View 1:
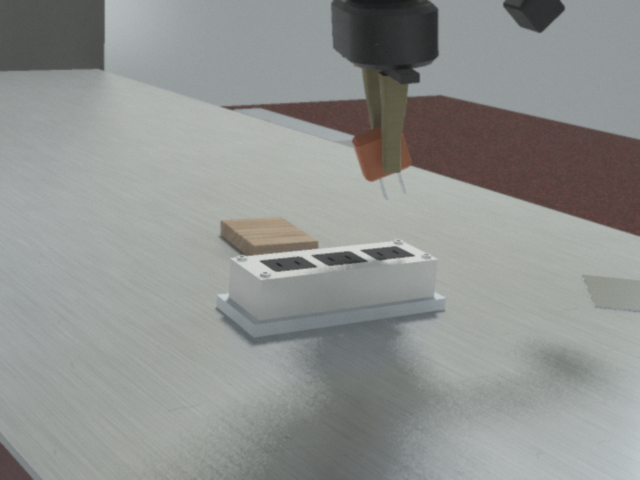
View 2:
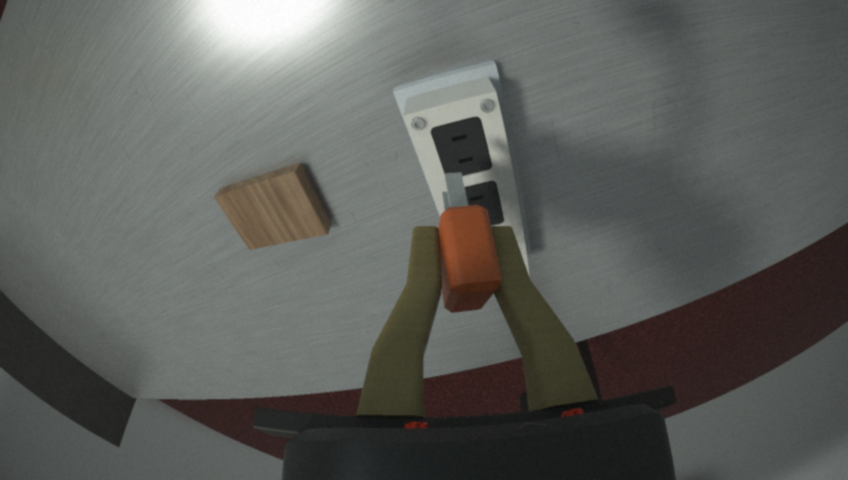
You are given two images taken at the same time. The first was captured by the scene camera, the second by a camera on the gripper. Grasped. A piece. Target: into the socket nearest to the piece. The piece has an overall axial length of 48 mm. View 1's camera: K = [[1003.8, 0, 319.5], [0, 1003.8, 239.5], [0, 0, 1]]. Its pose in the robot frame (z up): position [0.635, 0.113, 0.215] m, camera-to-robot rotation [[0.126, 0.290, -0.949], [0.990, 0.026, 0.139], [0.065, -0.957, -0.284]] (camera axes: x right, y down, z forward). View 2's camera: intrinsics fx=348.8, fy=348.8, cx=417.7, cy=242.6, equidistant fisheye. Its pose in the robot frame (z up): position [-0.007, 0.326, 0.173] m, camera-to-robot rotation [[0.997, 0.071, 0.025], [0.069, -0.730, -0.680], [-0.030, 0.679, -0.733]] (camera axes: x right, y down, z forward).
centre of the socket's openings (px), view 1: [387, 253]
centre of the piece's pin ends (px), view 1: [395, 195]
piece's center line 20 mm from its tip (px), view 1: [387, 169]
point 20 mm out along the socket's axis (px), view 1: [390, 223]
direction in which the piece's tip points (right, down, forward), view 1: [0.30, 0.83, 0.46]
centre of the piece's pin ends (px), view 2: [451, 182]
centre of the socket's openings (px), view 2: [462, 149]
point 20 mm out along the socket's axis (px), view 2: [466, 170]
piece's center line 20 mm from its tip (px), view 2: [459, 228]
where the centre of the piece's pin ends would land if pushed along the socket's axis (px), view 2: [447, 141]
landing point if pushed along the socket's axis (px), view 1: [390, 249]
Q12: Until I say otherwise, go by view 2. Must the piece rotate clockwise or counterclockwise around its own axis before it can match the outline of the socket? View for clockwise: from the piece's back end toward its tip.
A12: counterclockwise
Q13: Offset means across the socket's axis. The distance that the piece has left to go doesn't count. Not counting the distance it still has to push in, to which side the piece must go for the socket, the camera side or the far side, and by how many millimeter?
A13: To the far side, 5.3 mm.
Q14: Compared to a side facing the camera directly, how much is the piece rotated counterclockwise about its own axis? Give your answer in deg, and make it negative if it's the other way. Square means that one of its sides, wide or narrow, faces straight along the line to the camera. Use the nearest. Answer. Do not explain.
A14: -11
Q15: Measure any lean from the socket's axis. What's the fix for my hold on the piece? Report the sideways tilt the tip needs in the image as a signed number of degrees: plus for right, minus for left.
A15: 4°
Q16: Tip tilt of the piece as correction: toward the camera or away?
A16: As correction, the tip should be tilted 24° away from the camera.
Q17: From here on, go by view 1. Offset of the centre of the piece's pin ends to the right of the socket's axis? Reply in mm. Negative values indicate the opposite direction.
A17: 1.8
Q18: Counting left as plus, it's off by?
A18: -1.8 mm
